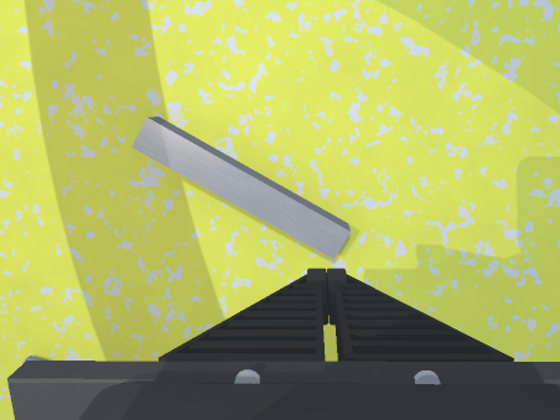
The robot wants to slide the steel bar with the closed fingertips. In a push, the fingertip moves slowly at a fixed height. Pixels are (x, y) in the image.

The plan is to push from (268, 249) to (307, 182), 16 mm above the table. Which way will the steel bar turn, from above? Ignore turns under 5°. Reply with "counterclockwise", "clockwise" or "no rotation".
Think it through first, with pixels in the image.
In the image, it goes mostly up.
The center of mass is at (245, 187).
The push's line passes right of the center of mass.
Pushing up, right of the center of mass, turns it counterclockwise.
Answer: counterclockwise
